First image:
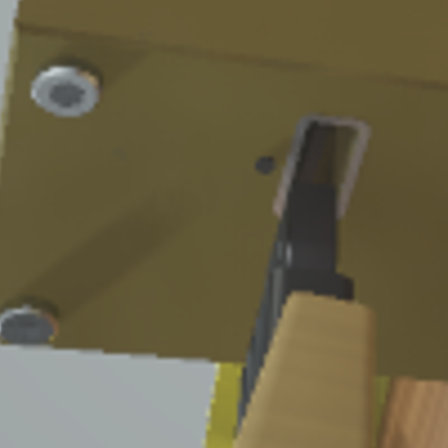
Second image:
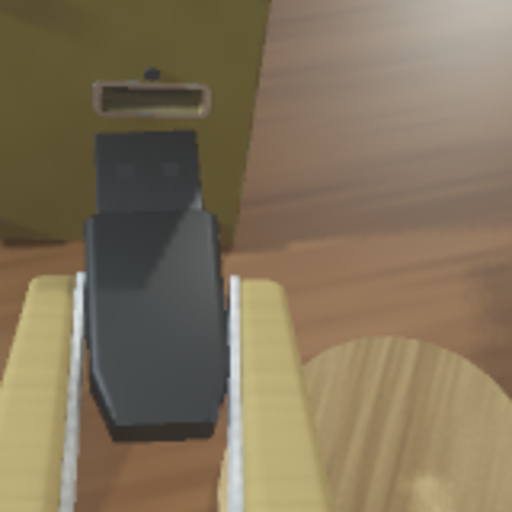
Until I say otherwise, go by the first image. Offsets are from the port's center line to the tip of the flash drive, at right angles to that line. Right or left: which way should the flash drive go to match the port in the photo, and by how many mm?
Right, 1.7 mm

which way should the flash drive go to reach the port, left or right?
right

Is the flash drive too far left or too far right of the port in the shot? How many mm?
Left, 1.7 mm

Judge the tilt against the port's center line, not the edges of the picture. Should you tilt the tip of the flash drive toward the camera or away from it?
toward

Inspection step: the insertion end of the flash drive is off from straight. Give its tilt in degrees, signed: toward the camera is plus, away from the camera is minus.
-5°

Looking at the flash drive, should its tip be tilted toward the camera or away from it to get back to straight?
toward
